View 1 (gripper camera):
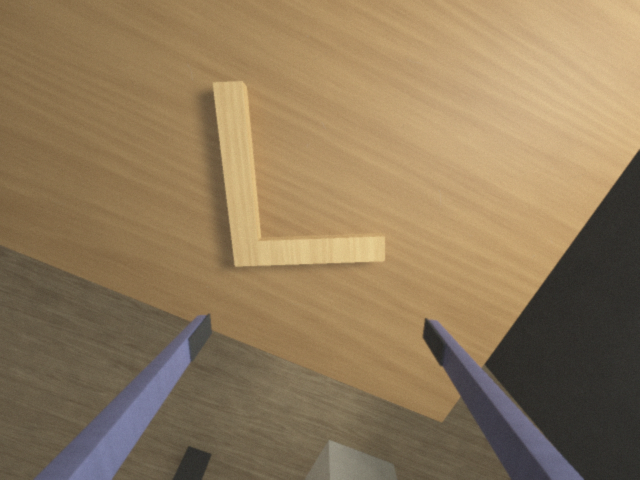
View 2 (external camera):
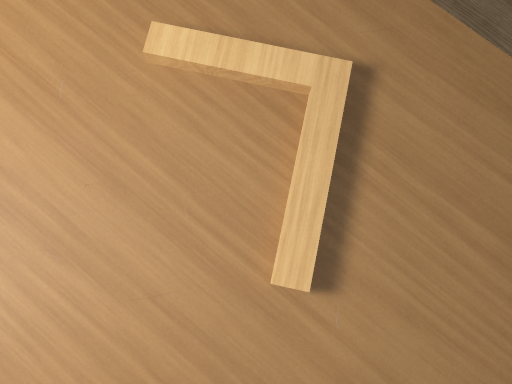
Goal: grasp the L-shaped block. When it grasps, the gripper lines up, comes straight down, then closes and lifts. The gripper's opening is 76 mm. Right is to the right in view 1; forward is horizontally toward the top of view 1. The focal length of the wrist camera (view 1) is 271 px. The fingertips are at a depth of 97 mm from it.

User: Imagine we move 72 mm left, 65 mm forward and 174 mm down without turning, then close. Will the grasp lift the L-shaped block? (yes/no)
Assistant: yes

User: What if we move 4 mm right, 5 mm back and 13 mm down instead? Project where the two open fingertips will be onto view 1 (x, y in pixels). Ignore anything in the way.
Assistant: [234, 316] and [419, 320]

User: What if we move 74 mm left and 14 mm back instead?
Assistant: [17, 355] and [222, 359]

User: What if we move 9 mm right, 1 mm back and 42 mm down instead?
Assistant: [261, 279] and [410, 282]

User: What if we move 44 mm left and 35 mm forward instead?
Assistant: [67, 228] and [299, 233]

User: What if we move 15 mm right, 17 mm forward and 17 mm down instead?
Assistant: [261, 261] and [449, 265]

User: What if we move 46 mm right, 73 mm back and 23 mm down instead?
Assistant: [333, 428] and [483, 431]
